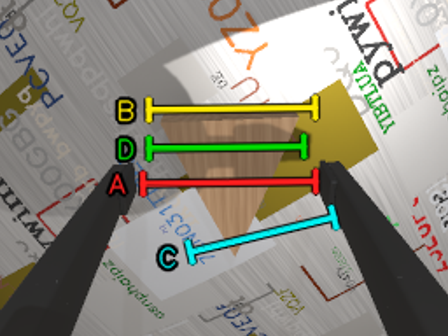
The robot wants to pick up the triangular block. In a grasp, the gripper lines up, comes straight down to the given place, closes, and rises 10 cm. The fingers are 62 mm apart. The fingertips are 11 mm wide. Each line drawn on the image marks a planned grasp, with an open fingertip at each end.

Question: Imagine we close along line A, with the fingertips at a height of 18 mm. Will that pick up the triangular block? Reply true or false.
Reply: false
